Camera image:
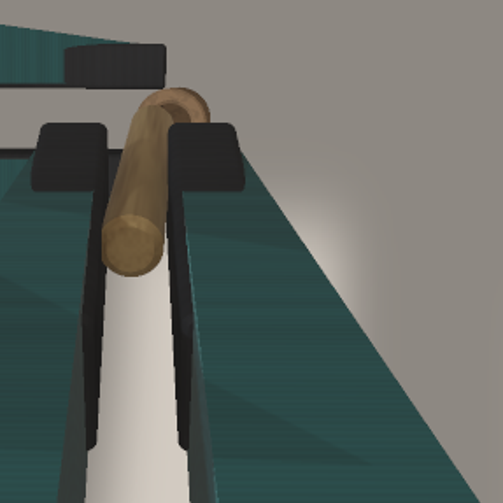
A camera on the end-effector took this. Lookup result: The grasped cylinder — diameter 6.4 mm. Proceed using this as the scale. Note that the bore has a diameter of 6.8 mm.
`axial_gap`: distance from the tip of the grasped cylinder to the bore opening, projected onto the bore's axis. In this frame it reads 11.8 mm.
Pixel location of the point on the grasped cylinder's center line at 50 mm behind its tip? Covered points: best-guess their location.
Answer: (131, 242)
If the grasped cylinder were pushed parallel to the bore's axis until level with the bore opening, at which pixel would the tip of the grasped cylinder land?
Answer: (158, 121)
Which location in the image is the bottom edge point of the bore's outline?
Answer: (170, 145)
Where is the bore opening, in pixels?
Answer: (170, 124)
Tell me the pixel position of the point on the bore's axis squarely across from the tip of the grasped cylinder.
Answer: (164, 128)
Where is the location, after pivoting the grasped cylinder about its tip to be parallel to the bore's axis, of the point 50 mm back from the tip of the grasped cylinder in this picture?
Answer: (105, 150)
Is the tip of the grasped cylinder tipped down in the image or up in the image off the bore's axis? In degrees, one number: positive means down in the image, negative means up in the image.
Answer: -10.3
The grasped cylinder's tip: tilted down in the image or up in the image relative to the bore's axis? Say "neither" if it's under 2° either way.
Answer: Up
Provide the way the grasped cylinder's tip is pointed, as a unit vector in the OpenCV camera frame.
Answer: [0.06, -0.31, 0.95]
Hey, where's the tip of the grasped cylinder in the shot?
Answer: (152, 124)
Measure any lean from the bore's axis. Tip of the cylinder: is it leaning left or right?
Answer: Left.
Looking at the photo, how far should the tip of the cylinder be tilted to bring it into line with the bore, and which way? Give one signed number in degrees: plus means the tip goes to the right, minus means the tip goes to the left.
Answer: 2.8°
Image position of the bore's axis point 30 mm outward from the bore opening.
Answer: (154, 135)
